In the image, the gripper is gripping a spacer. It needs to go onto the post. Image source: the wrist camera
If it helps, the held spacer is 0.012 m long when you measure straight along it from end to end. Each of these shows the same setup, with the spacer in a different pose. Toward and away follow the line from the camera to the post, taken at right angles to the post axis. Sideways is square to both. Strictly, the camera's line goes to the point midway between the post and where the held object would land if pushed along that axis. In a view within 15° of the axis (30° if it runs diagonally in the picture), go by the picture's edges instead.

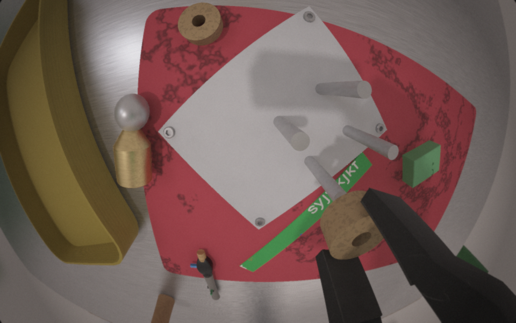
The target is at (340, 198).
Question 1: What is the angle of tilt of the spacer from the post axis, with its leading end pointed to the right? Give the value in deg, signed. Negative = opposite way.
6

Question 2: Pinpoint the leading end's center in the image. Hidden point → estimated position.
(348, 214)

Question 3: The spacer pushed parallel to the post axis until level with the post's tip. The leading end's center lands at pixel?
(336, 199)

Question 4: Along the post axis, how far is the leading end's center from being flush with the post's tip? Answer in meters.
0.0104 m

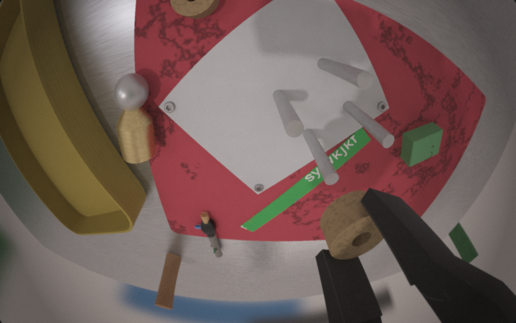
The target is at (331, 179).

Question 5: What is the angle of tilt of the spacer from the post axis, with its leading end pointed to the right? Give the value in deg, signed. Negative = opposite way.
-4

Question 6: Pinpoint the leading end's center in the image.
(348, 214)

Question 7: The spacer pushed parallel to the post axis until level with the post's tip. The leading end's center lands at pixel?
(331, 179)

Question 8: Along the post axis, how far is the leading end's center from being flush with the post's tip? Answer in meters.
0.0194 m

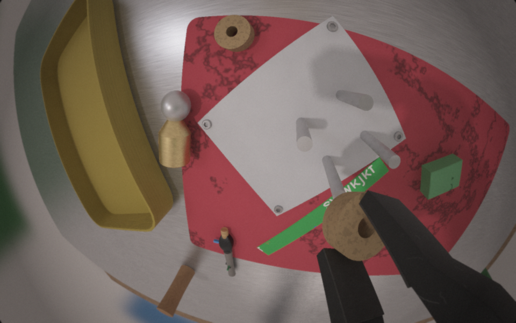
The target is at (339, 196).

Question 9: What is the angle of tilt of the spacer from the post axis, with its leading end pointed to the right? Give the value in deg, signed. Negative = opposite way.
-24

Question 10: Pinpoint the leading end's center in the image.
(349, 221)

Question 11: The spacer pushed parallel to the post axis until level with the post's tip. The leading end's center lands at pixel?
(339, 191)

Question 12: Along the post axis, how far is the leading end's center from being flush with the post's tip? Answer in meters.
0.0201 m

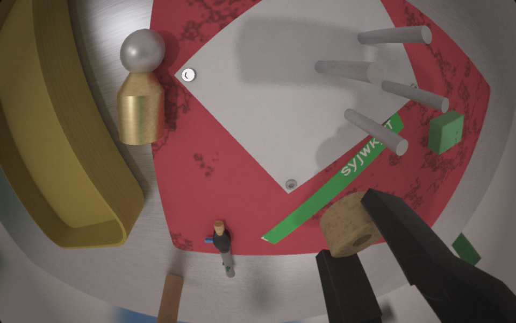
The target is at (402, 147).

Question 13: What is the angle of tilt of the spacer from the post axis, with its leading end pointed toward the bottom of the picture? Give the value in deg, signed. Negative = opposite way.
-4

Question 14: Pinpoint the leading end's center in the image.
(347, 212)

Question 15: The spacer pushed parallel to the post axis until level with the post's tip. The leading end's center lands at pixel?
(342, 203)

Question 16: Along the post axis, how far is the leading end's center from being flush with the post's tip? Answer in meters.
0.0048 m

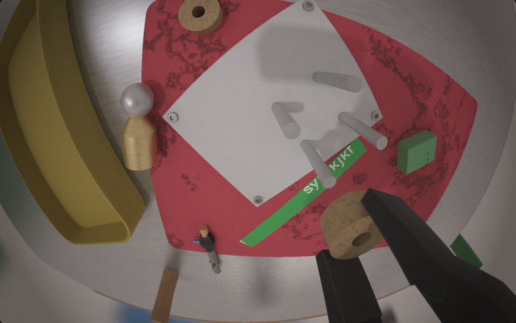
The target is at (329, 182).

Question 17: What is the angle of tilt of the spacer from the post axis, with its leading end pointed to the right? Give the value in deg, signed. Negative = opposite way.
0

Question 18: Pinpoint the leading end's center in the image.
(348, 214)

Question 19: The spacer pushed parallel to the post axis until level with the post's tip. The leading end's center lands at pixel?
(329, 182)

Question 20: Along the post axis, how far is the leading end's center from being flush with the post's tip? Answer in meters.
0.0206 m

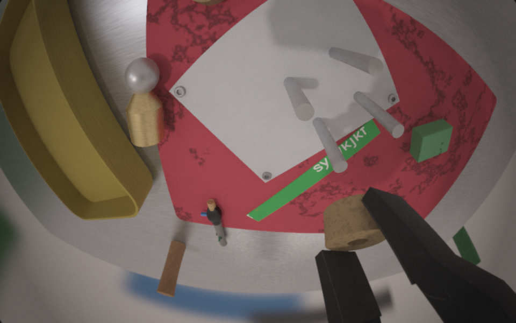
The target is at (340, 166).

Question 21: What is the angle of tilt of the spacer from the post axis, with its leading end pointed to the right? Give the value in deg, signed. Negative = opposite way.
10

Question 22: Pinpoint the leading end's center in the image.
(353, 210)

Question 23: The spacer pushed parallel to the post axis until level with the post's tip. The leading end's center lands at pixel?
(337, 170)

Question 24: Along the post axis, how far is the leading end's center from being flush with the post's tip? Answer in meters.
0.0213 m

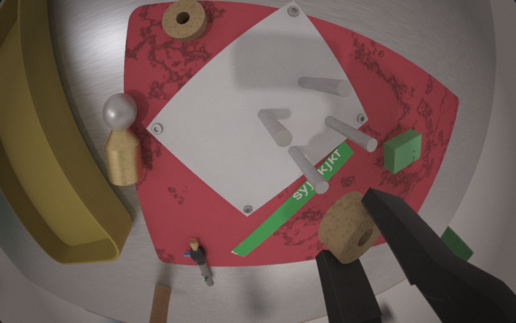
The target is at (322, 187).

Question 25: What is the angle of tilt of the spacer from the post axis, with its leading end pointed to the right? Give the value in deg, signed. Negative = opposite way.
-12

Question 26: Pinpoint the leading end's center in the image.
(342, 218)

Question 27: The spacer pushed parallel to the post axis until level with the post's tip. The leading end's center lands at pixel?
(319, 187)

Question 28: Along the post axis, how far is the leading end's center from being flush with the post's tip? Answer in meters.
0.0206 m

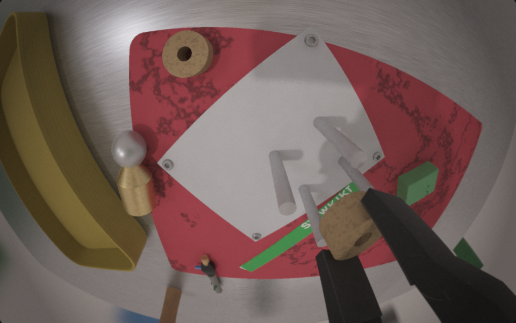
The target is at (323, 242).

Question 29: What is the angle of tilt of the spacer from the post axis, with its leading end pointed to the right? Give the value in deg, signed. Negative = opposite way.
-7

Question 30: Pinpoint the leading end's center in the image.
(345, 214)

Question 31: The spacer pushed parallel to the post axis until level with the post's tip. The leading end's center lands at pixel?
(339, 203)

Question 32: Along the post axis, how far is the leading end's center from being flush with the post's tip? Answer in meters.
0.0063 m
